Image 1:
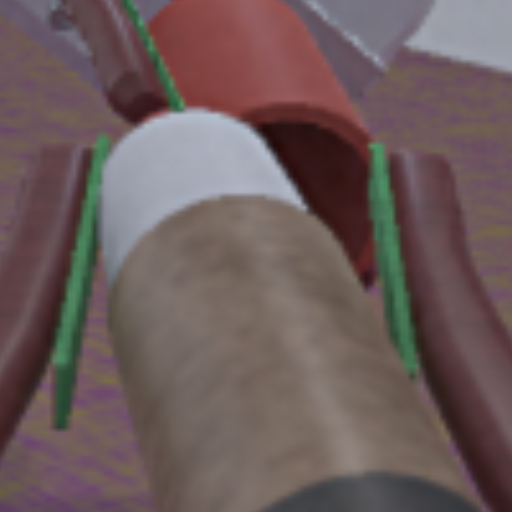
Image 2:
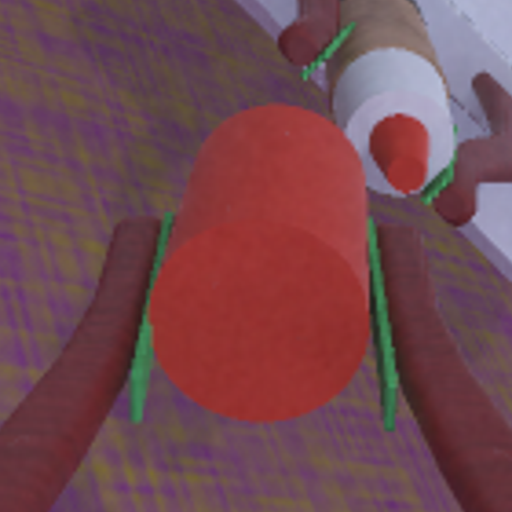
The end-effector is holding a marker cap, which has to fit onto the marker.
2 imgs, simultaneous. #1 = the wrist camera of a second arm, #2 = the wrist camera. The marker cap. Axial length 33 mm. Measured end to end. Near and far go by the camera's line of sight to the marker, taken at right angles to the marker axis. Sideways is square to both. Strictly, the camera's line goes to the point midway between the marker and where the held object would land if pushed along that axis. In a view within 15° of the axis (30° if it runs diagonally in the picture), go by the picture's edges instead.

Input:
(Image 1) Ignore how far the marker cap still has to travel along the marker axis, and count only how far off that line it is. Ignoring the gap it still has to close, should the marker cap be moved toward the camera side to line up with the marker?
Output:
Yes

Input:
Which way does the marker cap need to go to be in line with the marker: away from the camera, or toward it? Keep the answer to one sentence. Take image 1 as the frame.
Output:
It needs to go toward the camera.

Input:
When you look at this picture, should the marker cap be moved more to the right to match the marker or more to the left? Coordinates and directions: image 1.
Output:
left

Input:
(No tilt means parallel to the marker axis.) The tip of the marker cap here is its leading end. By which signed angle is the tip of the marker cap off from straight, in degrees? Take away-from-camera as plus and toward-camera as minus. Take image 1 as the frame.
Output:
-2°
